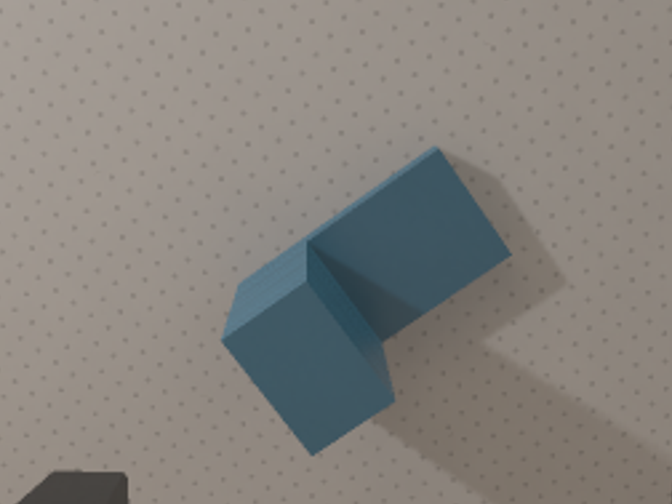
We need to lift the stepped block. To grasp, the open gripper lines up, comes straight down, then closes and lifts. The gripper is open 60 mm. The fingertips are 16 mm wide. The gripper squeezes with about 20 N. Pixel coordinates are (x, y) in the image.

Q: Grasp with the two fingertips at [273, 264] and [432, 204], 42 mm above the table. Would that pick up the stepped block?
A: No
